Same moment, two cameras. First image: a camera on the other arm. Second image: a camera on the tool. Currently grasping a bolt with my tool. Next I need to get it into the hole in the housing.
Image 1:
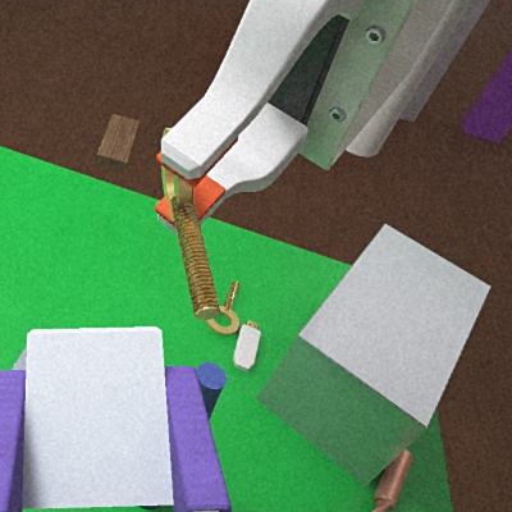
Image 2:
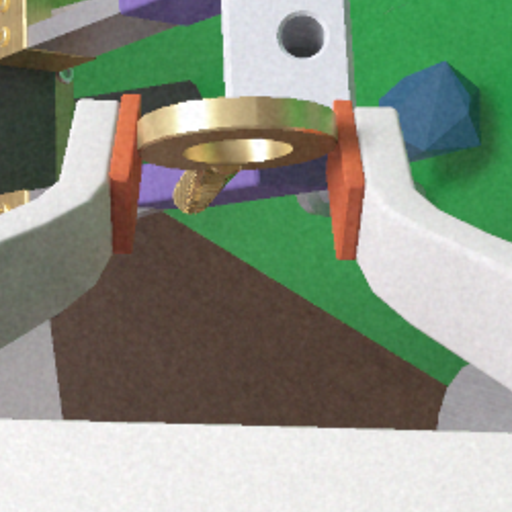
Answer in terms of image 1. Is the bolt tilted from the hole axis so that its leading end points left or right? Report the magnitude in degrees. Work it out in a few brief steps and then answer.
Leading end at (207, 314)
30 mm back along its center line: (183, 204)
If it were straight, that would be at (195, 191)
The difference has a component of 11.2 px left
At about 4.13 px/mm, that's 11.2 / 4.13 = 2.7 mm
Its tail end leans asin(2.7 / 30) = 5° that way, so its leading end points right
Answer: Right, 5°

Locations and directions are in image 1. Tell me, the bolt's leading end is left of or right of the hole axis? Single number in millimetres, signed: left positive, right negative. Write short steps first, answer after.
Leading end at (207, 314), hole at (94, 339)
Gap along the axis ≈ 0.7 mm
Pushed straight in, it lands at (208, 318)
Its miss has a component of 114.8 px right
Scale that way ≈ 4.34 px/mm
Offset = 114.8 / 4.34 = 26.5 mm
Answer: -26.5

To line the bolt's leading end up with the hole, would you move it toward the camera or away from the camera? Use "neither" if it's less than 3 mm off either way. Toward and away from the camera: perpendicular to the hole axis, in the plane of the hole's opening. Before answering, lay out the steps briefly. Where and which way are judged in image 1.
Image 1: leading end at (207, 314), hole at (94, 339)
Image 2: leading end at (191, 195), hole at (303, 35)
Let g be the gap along the axis, d the offset away from image 1's camera, and s the offset to the right in image 1
s ≈ 26.5 mm
In image 1 it looks 4.7 mm out along the axis: 0.98 g - 0.21 d + 0.02 s = 4.7
In image 2 it looks -13.2 mm across the axis (right is positive): 0.99 d + 0.12 s = -13.2
Solving: g = 0.7 mm, d = -16.5 mm
Answer: Away

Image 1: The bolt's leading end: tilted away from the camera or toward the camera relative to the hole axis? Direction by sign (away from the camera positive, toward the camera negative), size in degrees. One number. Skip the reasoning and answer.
-11
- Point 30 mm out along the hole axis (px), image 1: (92, 226)
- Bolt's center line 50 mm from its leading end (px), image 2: (253, 116)
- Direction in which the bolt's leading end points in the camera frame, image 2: [-0.16, 0.24, 0.96]
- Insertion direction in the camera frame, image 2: [0.04, 0.16, 0.99]
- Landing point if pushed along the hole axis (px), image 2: (191, 196)

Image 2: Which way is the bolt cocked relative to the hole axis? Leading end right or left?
Left

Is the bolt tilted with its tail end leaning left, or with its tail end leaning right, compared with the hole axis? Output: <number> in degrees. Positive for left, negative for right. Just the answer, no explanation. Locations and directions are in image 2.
-12
